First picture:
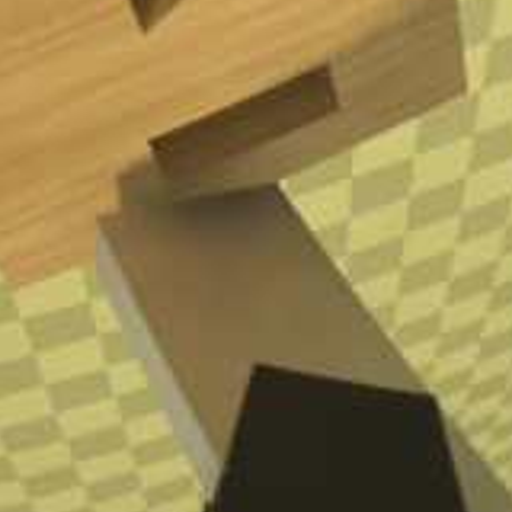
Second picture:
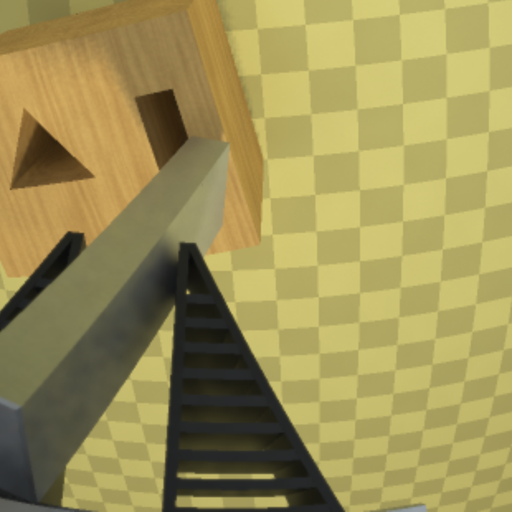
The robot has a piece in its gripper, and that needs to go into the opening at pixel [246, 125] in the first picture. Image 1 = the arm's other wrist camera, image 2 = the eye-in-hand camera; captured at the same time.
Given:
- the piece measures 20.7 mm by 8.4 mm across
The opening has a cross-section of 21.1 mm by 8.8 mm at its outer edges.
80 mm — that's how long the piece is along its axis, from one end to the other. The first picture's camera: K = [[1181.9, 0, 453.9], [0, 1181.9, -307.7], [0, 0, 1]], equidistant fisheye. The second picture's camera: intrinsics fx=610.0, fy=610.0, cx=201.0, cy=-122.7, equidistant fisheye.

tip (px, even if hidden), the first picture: (185, 225)
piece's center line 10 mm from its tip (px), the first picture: (219, 285)
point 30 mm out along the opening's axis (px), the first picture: (371, 344)
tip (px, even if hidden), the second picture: (207, 181)
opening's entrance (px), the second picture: (167, 136)
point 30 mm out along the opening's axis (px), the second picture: (139, 199)
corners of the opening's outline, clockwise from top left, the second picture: (134, 97), (172, 88), (200, 173), (162, 181)
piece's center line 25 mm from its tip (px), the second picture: (167, 237)
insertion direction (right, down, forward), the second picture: [0.11, 0.03, 0.99]
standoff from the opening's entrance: 4.4 mm
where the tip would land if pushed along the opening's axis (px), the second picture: (209, 172)
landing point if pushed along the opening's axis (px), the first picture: (171, 196)
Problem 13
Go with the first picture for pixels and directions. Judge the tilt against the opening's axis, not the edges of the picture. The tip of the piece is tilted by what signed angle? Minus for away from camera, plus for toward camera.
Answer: -11°
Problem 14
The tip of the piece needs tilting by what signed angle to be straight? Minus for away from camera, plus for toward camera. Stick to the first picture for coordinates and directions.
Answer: +11°
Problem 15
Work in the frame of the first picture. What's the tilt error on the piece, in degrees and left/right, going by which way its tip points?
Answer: 4° left
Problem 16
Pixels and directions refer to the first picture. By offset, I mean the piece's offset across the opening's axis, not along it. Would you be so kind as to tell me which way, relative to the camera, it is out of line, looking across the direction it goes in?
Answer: Away from the camera
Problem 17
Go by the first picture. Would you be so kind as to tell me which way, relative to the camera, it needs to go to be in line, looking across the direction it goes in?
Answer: Toward the camera
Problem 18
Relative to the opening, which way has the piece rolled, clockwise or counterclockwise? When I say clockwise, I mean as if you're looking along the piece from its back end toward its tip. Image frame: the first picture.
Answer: clockwise
